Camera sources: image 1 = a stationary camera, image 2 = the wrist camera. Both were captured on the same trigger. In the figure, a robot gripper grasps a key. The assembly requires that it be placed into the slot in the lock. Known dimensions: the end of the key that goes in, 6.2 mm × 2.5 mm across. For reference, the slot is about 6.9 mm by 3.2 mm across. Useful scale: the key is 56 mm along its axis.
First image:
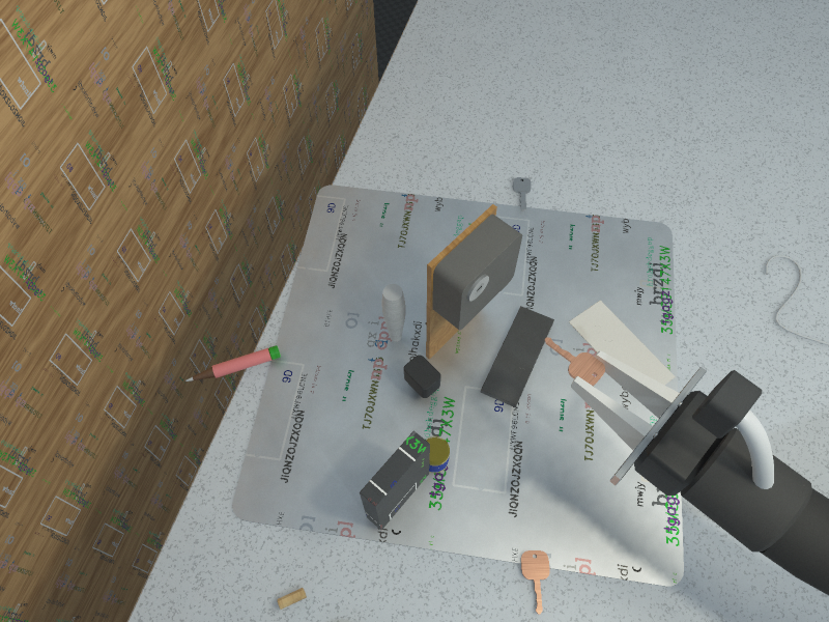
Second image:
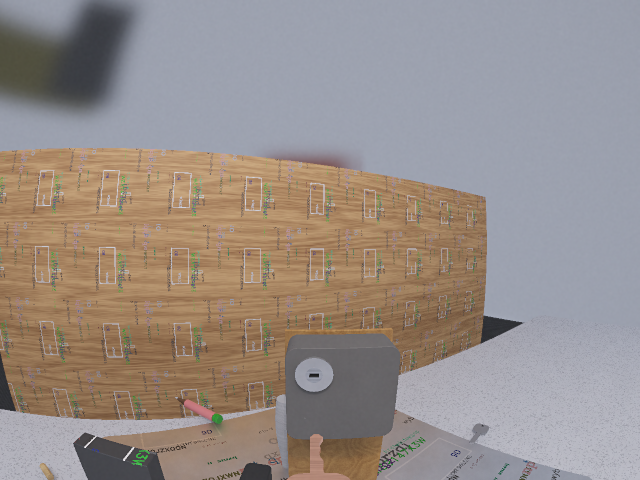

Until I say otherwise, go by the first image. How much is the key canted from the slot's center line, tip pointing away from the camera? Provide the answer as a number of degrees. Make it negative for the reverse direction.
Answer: 0
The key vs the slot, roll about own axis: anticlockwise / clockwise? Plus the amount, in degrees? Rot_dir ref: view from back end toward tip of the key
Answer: Hard to tell from this view: somewhere between 16 degrees clockwise and 14 degrees anticlockwise. A closer look or another angle would help.
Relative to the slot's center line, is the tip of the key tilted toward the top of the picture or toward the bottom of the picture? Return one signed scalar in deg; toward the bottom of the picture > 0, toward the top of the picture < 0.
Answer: 0
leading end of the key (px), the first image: x=545, y=338
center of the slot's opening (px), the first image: x=479, y=288
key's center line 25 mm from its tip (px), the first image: x=569, y=356
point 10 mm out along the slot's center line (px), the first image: x=488, y=295
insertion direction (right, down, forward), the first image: [-0.73, -0.59, 0.34]
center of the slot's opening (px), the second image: x=314, y=375
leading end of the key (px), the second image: x=316, y=435
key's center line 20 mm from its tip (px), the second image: x=317, y=461
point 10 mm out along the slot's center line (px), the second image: x=314, y=381
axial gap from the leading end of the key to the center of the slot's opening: 74 mm
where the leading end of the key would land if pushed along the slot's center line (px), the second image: x=314, y=375
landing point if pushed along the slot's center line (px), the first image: x=479, y=288
